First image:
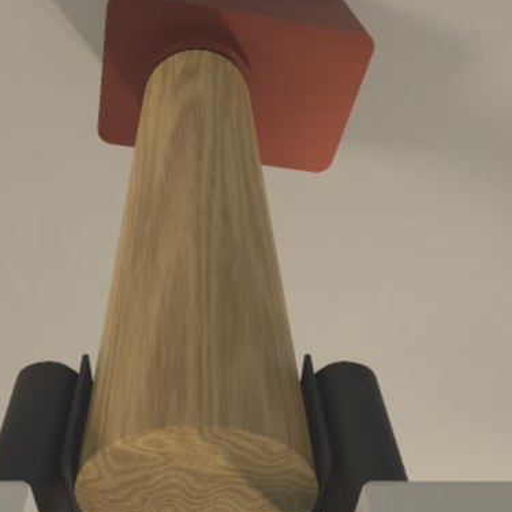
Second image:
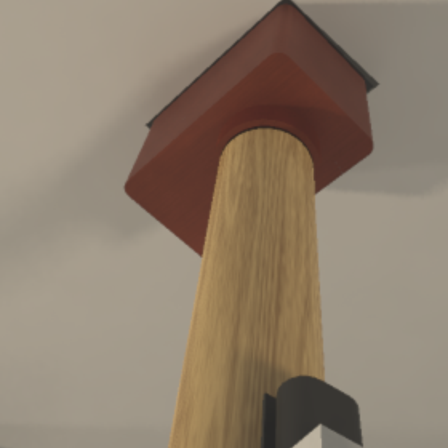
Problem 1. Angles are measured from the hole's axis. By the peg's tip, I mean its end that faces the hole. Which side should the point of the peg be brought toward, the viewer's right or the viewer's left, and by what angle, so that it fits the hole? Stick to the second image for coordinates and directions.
The viewer's right, 2.1°
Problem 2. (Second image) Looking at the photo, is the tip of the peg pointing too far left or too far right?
It's pointing too far left.
